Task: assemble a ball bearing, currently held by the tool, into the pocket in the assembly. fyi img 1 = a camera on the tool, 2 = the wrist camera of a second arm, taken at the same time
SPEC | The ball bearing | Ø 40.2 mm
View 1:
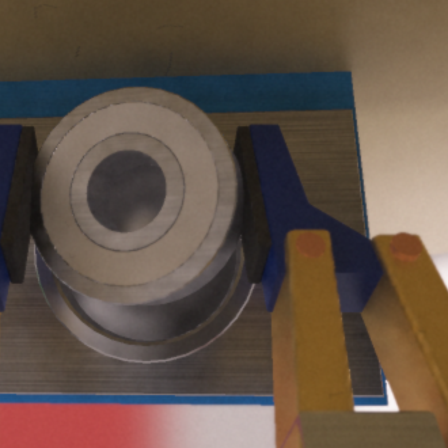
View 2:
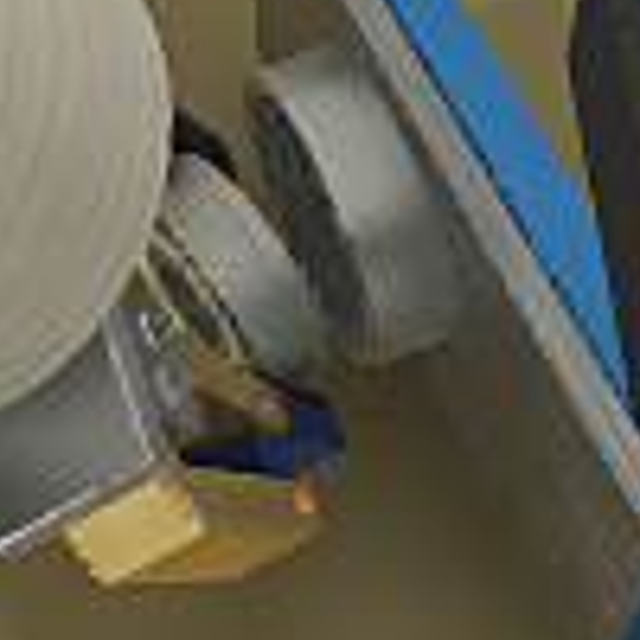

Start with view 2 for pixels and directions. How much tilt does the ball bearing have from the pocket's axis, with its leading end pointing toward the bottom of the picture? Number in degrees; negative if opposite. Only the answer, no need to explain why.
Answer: -12
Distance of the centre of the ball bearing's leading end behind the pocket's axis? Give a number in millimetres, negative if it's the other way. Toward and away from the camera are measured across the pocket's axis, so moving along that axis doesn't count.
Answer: 6.5
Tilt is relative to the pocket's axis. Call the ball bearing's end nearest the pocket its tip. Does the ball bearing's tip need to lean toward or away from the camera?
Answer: It needs to lean toward the camera.
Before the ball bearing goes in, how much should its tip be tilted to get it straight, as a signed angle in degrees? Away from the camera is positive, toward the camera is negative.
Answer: -6°
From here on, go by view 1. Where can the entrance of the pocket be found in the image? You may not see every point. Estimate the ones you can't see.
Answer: (145, 242)
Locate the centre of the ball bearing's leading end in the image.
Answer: (145, 202)
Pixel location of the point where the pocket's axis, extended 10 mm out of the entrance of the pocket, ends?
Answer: (142, 235)
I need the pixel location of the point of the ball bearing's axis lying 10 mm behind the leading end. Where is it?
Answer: (129, 192)
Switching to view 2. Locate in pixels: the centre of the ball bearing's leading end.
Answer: (251, 260)
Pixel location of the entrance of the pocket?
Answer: (305, 221)
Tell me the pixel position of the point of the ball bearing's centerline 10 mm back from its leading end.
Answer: (199, 297)
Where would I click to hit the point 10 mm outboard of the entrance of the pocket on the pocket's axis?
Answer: (246, 246)
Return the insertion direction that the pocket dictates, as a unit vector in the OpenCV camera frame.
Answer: [0.92, -0.36, 0.17]
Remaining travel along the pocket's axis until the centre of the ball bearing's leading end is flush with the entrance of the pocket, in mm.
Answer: 9.2 mm
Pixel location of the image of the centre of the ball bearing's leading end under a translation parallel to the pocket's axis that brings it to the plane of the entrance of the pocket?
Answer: (304, 238)
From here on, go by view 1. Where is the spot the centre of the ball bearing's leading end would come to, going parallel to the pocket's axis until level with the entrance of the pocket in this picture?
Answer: (147, 210)
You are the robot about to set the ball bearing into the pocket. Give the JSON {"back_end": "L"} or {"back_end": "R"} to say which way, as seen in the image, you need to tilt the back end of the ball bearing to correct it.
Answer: {"back_end": "R"}
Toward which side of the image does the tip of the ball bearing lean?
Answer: Right
